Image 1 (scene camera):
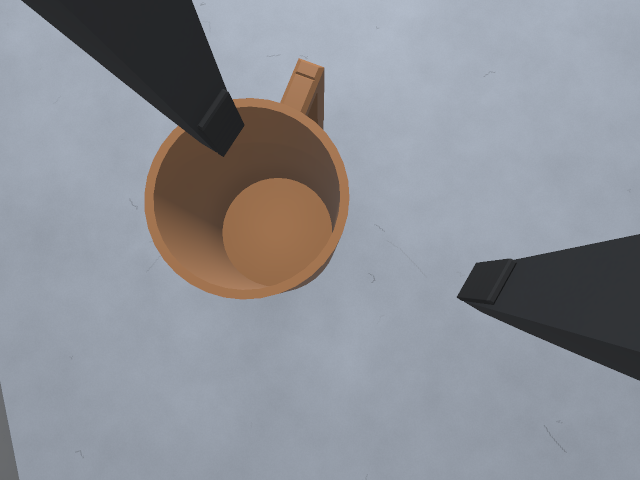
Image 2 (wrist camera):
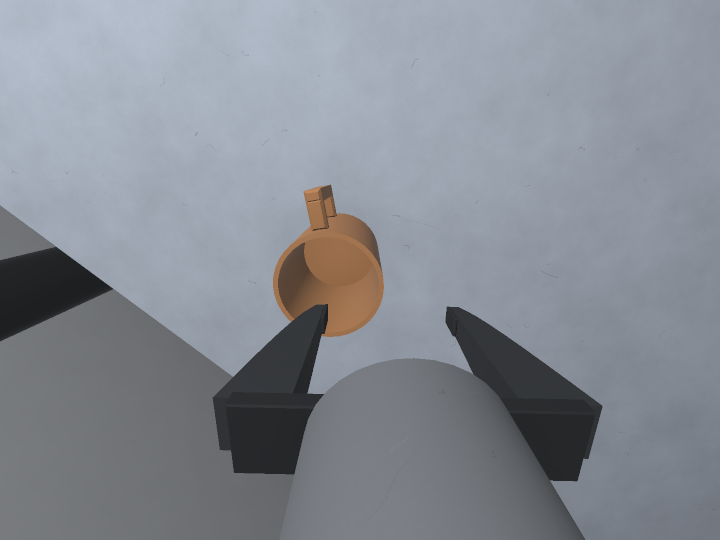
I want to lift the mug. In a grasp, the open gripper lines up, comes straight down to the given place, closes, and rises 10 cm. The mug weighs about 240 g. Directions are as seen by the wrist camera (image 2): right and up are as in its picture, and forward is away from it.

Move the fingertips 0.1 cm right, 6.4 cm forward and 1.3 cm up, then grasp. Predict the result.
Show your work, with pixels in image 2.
Open fingertips: [337, 283] and [423, 284]
Their height above the table: 9.2 cm
Way in: clear.
The fingers overlap it by 1.3 cm from their tips.
Width at the pads: 0.3 cm
Once gripped, the pads press on it head-on.
Weight: about 240 g
Center of mass: [334, 257], 3.8 cm horizontally from the middle of where it's gripped
The pads can hold that.
Answer: It's held firmly, and lifts cleanly.

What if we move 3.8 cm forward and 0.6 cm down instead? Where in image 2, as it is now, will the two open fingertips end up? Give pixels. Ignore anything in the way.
[333, 313] and [430, 314]

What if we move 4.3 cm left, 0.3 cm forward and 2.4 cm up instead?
[249, 267] and [365, 269]

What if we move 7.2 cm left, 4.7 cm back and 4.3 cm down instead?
[132, 436] and [293, 440]

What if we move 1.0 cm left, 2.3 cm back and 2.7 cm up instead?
[300, 259] and [436, 261]
